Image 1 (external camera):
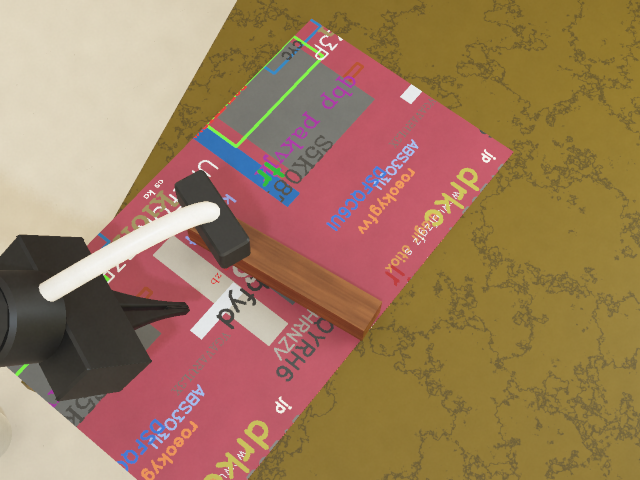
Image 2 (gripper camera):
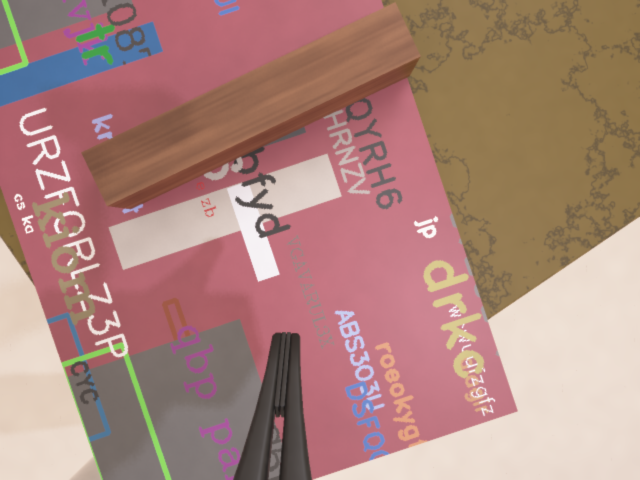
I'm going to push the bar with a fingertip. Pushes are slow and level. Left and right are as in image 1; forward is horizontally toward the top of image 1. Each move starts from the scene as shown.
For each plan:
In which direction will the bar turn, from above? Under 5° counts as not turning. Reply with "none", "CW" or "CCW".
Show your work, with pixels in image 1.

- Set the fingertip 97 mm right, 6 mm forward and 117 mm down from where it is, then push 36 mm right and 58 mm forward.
Center of mass: [283, 269]
Path: [306, 346] to [345, 287]
Looking along the push, its line passes 59 mm right of the center of mass.
Pushing on the right turns it counterclockwise.
Answer: CCW

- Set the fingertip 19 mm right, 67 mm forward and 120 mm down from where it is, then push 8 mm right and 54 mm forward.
Center of mass: [283, 269]
Path: [224, 285] to [234, 233]
Looking along the push, its line passes 52 mm left of the center of mass.
Pushing on the left turns it clockwise.
Answer: CW

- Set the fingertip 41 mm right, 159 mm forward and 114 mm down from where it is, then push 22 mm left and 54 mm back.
Center of mass: [283, 269]
Path: [251, 195] to [226, 245]
Looking along the push, its line passes 60 mm right of the center of mass.
Pushing on the right turns it counterclockwise.
Answer: CCW

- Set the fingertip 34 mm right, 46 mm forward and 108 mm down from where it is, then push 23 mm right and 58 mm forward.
Center of mass: [283, 269]
Path: [239, 302] to [266, 244]
Looking along the push, its line passes 23 mm left of the center of mass.
Pushing on the left turns it clockwise.
Answer: CW

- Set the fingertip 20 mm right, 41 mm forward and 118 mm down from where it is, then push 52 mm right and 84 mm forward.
Center of mass: [283, 269]
Path: [224, 309] to [280, 228]
Looking along the push, its line passes 25 mm left of the center of mass.
Pushing on the left turns it clockwise.
Answer: CW

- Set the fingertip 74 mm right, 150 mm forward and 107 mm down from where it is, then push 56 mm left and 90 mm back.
Center of mass: [283, 269]
Path: [284, 201] to [223, 287]
Looking along the push, its line passes 35 mm right of the center of mass.
Pushing on the right turns it counterclockwise.
Answer: CCW
